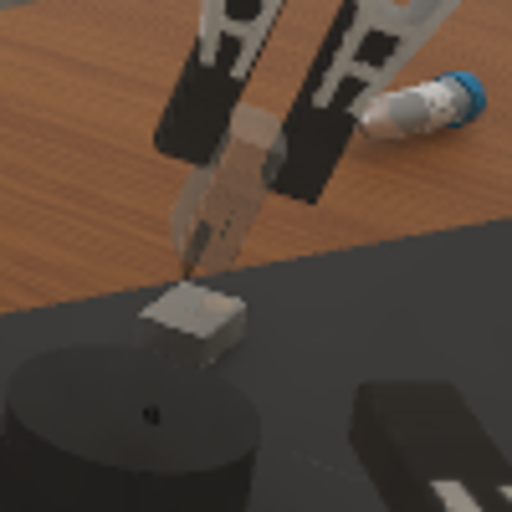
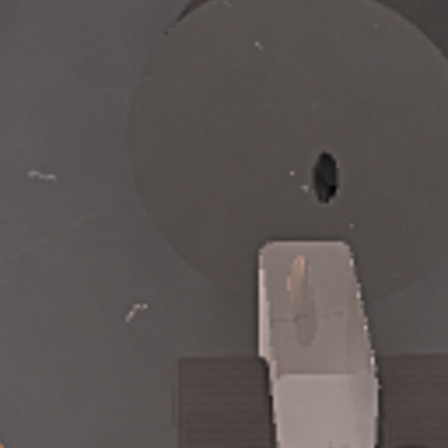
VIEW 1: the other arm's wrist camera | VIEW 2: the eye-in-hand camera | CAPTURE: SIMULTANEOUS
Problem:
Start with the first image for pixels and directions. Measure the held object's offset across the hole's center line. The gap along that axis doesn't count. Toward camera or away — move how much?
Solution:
1 mm toward the camera.
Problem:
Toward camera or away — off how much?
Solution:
1 mm away from the camera.
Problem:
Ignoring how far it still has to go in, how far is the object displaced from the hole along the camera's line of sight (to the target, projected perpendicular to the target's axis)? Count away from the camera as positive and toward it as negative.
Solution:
+1 mm
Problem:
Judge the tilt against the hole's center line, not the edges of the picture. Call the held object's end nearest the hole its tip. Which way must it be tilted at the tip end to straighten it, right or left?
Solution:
right
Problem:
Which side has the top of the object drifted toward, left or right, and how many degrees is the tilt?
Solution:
Right, 15°
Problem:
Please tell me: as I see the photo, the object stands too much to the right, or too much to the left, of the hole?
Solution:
Too much to the right
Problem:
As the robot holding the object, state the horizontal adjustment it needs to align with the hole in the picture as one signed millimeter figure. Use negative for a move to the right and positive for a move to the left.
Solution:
+1 mm
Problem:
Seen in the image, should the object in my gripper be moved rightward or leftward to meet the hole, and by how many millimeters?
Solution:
Leftward, 1 mm
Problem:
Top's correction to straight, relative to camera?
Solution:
2° away from the camera.
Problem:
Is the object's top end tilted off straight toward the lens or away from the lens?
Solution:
Toward the lens, 2 degrees.
